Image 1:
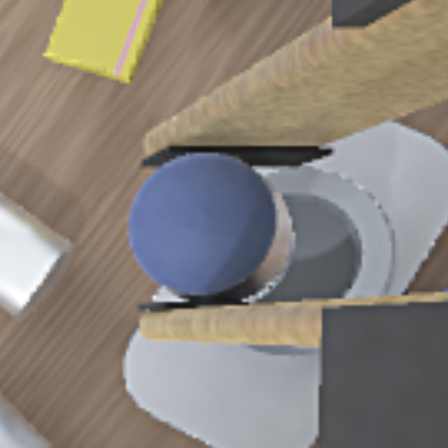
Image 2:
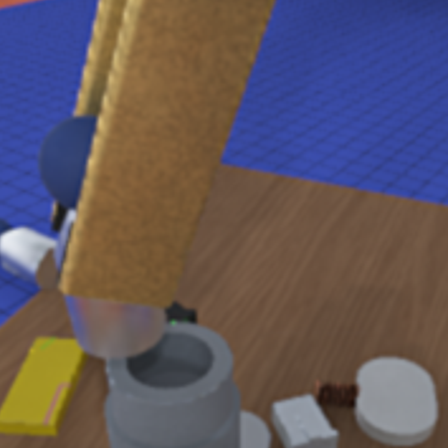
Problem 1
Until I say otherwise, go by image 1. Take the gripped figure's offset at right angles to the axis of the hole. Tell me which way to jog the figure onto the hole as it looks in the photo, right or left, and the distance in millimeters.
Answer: Right, 10.8 millimeters

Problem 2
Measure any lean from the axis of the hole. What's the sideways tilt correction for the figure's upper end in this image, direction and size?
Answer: Right, 3°

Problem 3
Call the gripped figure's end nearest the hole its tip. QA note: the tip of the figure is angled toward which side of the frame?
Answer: Right

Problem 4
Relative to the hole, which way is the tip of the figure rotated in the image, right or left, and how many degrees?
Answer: Right, 3 degrees

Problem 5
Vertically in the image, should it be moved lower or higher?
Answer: Lower

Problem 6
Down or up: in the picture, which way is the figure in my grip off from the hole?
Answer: up
